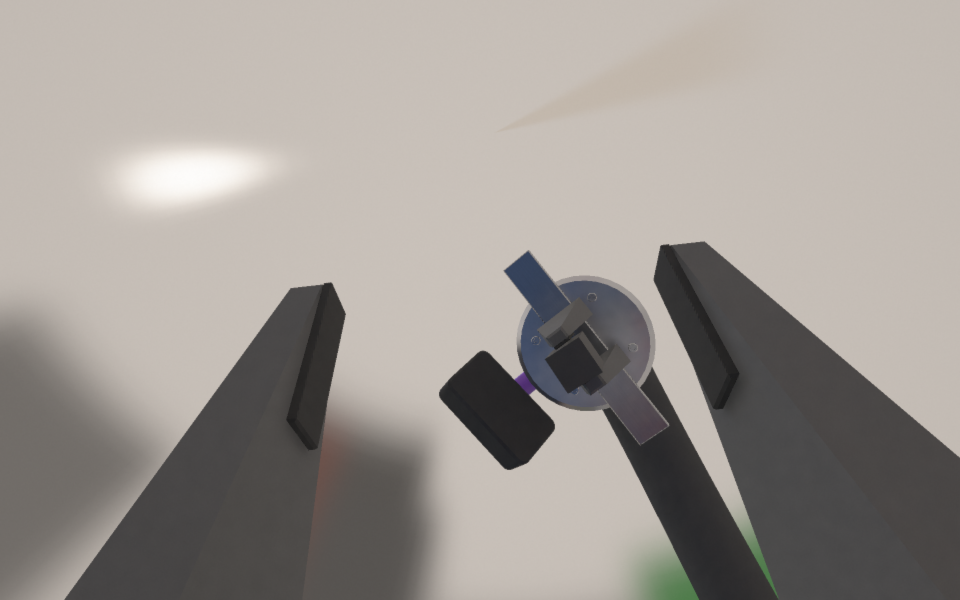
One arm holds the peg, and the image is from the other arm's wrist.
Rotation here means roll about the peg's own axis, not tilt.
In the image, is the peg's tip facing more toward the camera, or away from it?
Toward
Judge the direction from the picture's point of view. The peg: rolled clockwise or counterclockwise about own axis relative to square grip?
Clockwise
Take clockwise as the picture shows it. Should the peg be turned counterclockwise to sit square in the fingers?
Yes
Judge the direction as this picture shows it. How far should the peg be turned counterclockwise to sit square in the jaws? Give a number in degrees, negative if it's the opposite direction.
4
